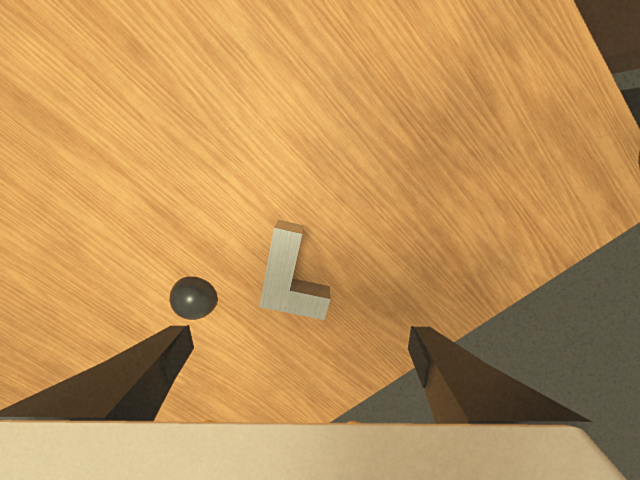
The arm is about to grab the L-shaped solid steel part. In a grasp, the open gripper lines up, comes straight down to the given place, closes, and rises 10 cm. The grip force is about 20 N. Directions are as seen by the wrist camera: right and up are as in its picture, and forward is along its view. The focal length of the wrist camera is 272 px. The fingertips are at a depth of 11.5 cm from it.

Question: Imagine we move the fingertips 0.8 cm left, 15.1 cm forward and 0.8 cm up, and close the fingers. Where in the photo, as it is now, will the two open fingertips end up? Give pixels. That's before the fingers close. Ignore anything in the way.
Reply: (256, 273) and (349, 273)

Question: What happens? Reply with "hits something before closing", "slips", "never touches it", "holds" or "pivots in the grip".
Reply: holds

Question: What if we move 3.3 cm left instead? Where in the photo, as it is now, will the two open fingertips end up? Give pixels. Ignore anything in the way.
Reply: (114, 336) and (330, 337)

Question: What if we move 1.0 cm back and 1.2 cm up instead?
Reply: (179, 314) and (417, 315)
